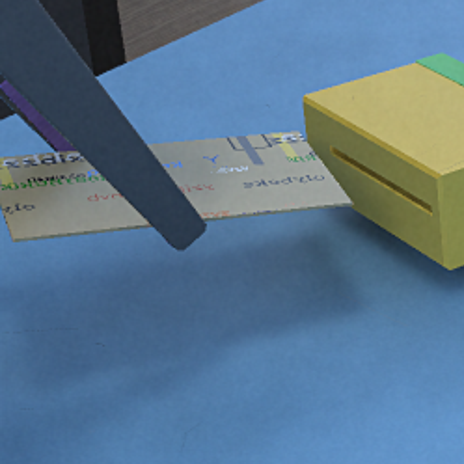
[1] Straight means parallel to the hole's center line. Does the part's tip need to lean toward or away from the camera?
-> It needs to lean away from the camera.

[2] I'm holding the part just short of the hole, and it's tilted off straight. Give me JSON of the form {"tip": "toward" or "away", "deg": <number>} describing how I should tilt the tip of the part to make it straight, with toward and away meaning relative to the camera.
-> {"tip": "away", "deg": 9}

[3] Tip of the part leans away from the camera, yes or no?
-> No

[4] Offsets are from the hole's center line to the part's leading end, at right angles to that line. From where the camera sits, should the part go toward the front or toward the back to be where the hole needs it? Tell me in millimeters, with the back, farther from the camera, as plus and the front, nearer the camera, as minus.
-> +5 mm

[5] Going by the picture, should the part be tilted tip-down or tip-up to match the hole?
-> tip-up

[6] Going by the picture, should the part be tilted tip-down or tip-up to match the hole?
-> tip-up

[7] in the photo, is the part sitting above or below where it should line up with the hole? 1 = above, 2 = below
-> 1
